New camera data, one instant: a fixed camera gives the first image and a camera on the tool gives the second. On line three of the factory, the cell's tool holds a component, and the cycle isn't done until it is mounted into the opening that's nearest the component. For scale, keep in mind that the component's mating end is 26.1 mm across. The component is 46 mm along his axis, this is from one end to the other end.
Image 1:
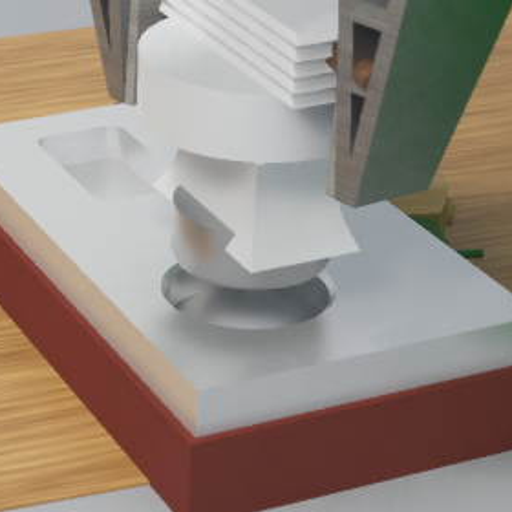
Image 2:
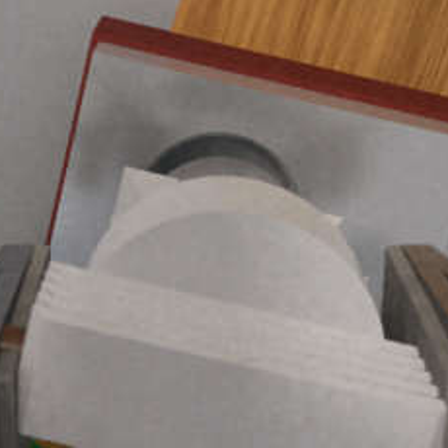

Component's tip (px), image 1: (250, 254)
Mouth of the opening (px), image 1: (248, 287)
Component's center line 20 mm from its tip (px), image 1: (257, 140)
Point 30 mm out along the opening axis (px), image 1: (257, 116)
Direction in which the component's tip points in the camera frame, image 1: [0.01, 0.85, 0.53]
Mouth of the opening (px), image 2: (217, 212)
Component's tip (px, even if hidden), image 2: (219, 229)
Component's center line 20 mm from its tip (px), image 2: (222, 293)
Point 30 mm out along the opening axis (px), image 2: (223, 308)
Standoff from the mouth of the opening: 5.9 mm
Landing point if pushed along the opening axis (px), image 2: (218, 214)
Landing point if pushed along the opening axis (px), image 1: (249, 286)

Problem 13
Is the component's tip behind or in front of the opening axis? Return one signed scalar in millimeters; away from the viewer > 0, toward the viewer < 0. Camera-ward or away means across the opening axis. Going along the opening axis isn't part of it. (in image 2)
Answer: 0.3

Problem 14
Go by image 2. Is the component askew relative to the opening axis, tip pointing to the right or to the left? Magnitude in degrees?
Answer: 0 degrees

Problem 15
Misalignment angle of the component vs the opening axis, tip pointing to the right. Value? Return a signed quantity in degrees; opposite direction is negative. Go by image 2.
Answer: 0

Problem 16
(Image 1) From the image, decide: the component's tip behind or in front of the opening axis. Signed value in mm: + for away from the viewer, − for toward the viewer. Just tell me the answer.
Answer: 0.3
